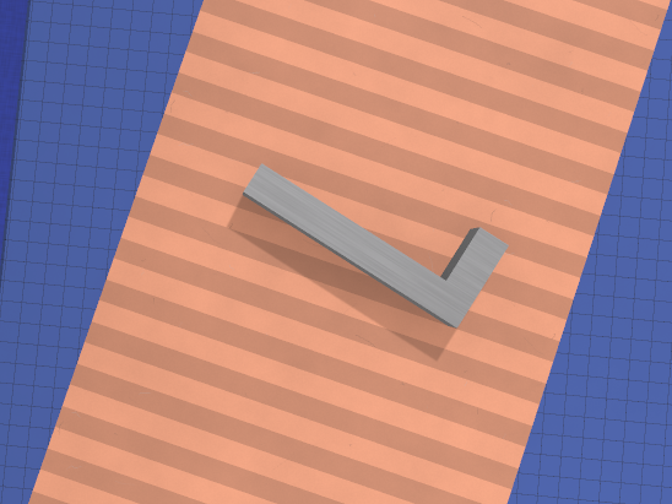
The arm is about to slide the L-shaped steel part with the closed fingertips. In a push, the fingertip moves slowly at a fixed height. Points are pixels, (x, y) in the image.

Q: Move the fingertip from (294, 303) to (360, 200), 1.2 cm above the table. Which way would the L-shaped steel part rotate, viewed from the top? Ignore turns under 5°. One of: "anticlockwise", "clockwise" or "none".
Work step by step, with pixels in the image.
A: In the image, it goes mostly up.
The center of mass is at (379, 249).
The push's line passes left of the center of mass.
Pushing up, left of the center of mass, turns it clockwise.
Answer: clockwise
